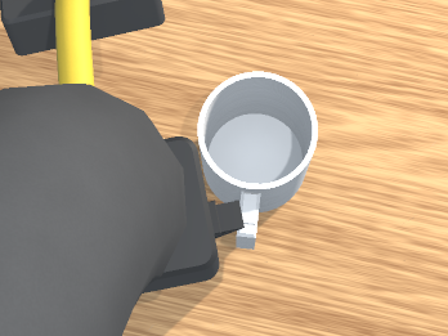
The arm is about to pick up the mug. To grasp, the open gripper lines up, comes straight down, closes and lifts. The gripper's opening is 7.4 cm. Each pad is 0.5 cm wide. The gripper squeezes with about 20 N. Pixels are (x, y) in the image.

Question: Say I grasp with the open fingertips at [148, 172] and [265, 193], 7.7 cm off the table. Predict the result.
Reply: A finger hits the mug on the way in.
